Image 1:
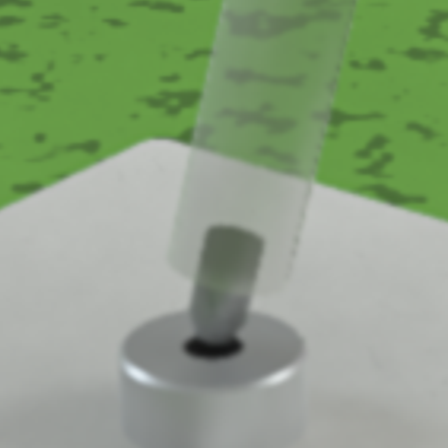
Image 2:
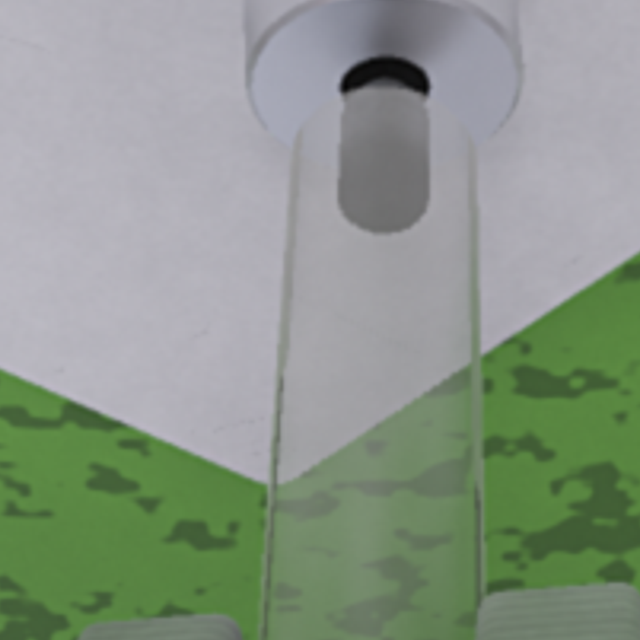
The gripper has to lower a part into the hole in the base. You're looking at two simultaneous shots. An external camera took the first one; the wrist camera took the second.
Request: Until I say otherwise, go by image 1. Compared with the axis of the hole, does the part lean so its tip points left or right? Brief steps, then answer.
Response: Tip at [212, 335]
20 mm back along its center line: [263, 113]
If it were straight, that would be at [207, 113]
The difference has a component of 56.1 px right
At about 12.27 px/mm, that's 56.1 / 12.27 = 4.6 mm
Its back end leans asin(4.6 / 20) = 13° that way, so its tip points left
Answer: Left
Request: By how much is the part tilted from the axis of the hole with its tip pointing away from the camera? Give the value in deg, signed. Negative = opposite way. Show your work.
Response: If it were straight, the part would be seen about 64° from end-on
It's seen about 68° from end-on
Its back end leans 68 - 64 = 4° away from the camera, so its tip points toward the camera
Answer: -4
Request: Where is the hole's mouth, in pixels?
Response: [213, 346]
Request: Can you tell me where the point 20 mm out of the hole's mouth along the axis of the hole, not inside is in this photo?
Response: [208, 125]
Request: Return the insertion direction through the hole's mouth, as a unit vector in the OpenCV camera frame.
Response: [0.01, 0.88, 0.47]
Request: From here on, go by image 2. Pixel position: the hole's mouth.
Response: [385, 87]
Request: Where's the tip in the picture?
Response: [385, 101]
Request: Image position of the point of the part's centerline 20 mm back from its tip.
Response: [380, 327]
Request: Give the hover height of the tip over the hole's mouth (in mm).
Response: 1.0
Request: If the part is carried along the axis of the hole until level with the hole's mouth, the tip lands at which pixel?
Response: [385, 87]
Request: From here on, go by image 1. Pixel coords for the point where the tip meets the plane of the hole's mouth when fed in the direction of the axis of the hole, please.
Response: [212, 346]
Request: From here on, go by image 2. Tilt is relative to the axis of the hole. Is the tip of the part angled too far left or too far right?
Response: Too far right
